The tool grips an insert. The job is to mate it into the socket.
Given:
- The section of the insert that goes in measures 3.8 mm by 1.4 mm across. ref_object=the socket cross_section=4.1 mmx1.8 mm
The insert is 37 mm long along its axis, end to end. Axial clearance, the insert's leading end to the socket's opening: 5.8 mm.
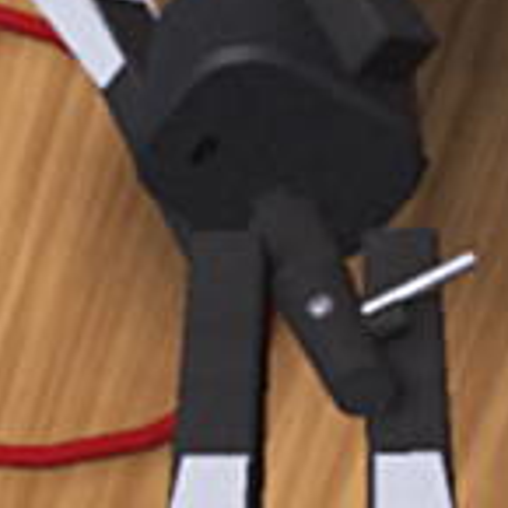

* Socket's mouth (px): (204, 150)
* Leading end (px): (271, 198)
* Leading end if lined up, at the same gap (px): (201, 187)
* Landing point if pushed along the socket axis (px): (272, 161)
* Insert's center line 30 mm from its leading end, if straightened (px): (264, 428)

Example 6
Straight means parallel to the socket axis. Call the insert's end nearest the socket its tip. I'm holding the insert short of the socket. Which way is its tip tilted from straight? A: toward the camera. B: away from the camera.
B

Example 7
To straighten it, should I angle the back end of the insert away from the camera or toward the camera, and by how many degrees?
Away from the camera, 16 degrees

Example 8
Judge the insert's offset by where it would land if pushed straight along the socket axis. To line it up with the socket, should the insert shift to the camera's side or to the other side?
the camera's side

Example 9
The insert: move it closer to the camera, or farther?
Closer

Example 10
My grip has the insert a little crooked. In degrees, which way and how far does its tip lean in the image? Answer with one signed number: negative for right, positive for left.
10°

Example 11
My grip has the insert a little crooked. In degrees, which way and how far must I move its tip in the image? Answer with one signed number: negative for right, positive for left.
-10°

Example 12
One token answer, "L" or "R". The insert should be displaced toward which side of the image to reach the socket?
L

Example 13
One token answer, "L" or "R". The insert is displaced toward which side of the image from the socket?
R

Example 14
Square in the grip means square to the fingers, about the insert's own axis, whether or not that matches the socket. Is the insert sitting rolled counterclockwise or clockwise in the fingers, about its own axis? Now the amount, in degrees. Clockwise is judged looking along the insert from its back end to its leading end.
Counterclockwise, 22 degrees

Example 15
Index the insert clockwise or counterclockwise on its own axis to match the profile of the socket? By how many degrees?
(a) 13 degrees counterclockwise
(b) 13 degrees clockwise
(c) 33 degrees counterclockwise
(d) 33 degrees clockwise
c

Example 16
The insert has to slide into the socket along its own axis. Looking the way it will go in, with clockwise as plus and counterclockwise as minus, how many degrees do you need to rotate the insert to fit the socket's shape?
-33°
